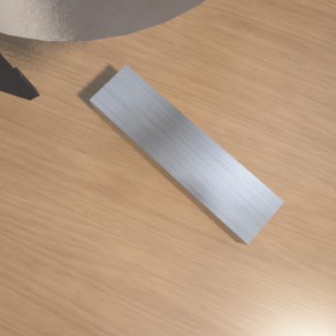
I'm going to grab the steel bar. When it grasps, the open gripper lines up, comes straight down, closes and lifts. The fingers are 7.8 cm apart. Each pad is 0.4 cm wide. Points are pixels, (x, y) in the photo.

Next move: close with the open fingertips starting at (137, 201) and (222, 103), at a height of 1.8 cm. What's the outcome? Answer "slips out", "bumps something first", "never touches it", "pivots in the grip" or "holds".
holds
